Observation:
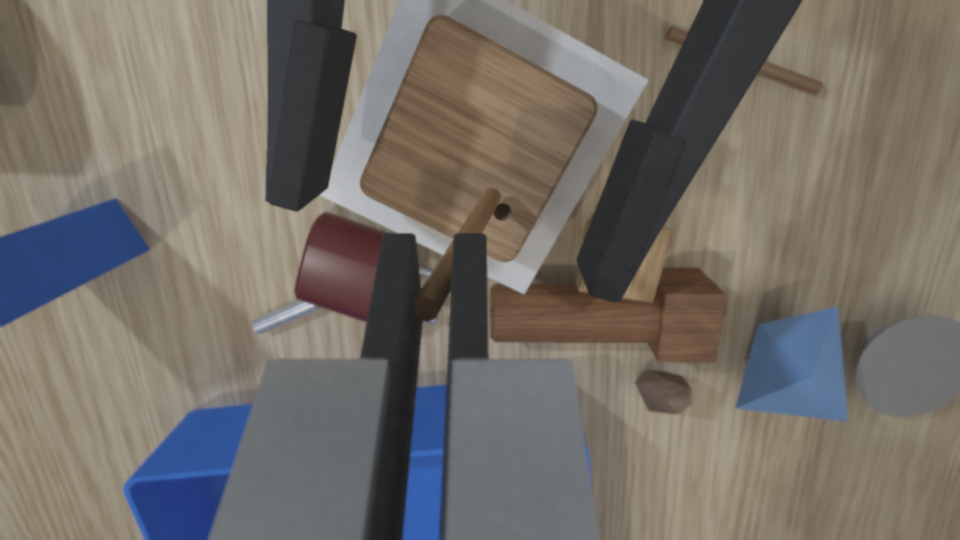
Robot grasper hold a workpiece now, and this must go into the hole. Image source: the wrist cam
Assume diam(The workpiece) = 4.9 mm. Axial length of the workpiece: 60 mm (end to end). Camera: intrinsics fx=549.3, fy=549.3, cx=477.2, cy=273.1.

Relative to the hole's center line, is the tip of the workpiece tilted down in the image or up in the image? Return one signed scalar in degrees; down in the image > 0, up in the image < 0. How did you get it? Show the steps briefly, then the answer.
Tip at x=492, y=196
50 mm back along its center line: x=440, y=283
If it were straight, that would be at x=490, y=255
The difference has a component of 31.0 px down in the image
At about 5.09 px/mm, that's 31.0 / 5.09 = 6.1 mm
Its back end leans asin(6.1 / 50) = 7° that way, so its tip points up in the image
Answer: -7
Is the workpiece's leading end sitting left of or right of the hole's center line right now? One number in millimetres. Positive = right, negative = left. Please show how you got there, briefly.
Tip at x=492, y=196, hole at x=502, y=212
Gap along the axis ≈ 5.5 mm
Pushed straight in, it lands at x=492, y=192
Its miss has a component of 10.4 px left
Scale that way ≈ 3.6 px/mm
Offset = 10.4 / 3.6 = 2.9 mm
Answer: -2.9
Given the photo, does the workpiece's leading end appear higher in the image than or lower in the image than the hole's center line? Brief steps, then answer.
Tip at x=492, y=196, hole at x=502, y=212
Gap along the axis ≈ 5.5 mm
Pushed straight in, it lands at x=492, y=192
Its miss has a component of 20.0 px up in the image
Scale that way ≈ 3.54 px/mm
Offset = 20.0 / 3.54 = 5.6 mm
Answer: higher
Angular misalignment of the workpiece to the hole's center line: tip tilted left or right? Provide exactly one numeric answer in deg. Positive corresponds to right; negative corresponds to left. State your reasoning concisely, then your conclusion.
Tip at x=492, y=196
50 mm back along its center line: x=440, y=283
If it were straight, that would be at x=490, y=255
The difference has a component of 50.8 px left
At about 5.41 px/mm, that's 50.8 / 5.41 = 9.4 mm
Its back end leans asin(9.4 / 50) = 11° that way, so its tip points right
Answer: 11
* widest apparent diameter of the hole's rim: 18 px
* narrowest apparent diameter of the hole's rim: 18 px
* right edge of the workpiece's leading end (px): x=501, y=196
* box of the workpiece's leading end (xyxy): [483, 187, 500, 204]
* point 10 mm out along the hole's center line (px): x=502, y=221
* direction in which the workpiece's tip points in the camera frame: [0.22, -0.45, 0.87]
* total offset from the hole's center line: 6.4 mm
